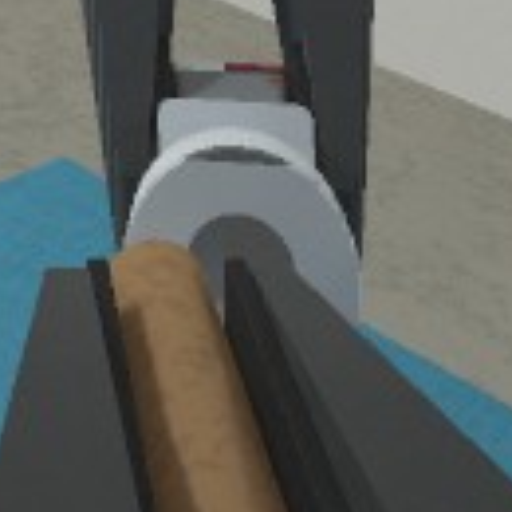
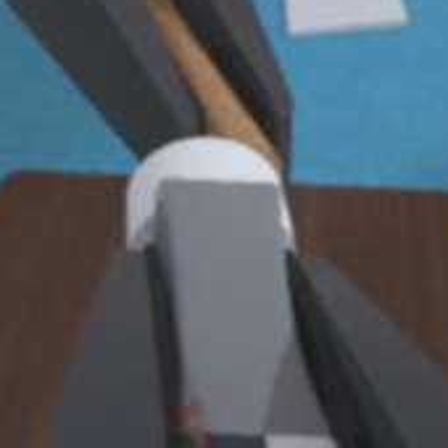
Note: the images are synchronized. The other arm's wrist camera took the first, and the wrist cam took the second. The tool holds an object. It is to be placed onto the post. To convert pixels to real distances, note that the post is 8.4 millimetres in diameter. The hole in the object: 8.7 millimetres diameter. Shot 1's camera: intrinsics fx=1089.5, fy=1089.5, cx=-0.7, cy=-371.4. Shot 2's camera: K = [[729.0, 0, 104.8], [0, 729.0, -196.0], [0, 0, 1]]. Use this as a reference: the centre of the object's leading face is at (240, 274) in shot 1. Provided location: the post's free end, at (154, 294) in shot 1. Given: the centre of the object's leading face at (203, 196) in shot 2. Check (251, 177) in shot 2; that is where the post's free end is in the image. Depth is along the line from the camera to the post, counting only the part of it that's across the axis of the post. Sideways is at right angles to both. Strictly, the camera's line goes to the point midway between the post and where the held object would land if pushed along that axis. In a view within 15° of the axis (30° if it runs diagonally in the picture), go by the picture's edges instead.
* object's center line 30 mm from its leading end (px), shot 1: (233, 183)
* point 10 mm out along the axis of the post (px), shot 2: (283, 231)
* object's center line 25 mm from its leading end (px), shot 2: (232, 427)
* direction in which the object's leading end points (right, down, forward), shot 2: [0.02, -0.33, 0.94]
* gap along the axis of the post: 2.8 mm
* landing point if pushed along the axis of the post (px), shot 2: (197, 182)
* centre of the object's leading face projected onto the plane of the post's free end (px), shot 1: (248, 294)
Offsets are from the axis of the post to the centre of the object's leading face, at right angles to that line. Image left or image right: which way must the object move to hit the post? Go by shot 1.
Image left
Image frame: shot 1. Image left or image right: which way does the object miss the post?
Image right
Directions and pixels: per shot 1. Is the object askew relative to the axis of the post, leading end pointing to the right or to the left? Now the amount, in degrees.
left, 7°
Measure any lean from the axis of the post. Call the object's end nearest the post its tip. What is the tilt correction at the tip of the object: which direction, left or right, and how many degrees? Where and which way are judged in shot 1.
Right, 7°
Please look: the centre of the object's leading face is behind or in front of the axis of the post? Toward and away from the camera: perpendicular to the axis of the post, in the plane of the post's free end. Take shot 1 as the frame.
behind
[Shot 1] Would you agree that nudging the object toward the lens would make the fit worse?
No
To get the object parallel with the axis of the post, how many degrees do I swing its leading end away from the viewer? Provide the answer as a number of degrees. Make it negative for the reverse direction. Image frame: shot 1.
15
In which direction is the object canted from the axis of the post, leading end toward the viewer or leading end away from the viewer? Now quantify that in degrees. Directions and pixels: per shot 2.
toward, 6°
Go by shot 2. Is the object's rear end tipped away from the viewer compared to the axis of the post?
yes
